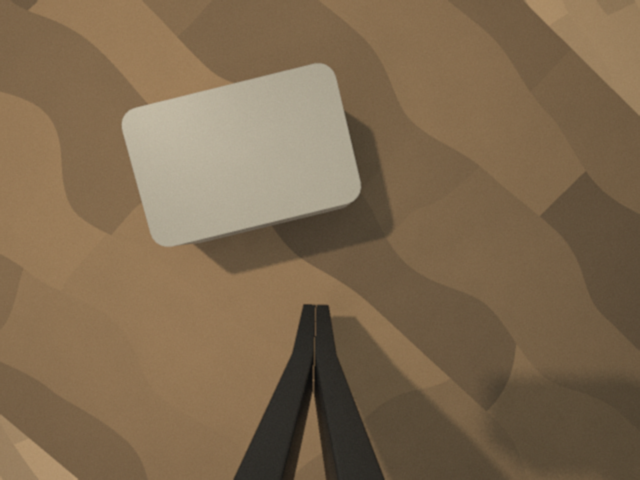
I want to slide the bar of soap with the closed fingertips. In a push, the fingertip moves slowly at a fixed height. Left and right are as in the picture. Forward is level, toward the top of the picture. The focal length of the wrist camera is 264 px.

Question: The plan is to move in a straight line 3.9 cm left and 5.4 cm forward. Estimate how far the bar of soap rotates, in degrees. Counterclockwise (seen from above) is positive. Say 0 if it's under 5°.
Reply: -27

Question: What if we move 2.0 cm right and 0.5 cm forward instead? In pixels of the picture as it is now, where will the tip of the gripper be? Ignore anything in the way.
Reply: (363, 310)

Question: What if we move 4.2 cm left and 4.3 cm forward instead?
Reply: (213, 220)

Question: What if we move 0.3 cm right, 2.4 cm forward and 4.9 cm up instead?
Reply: (324, 295)

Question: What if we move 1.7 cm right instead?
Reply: (355, 323)
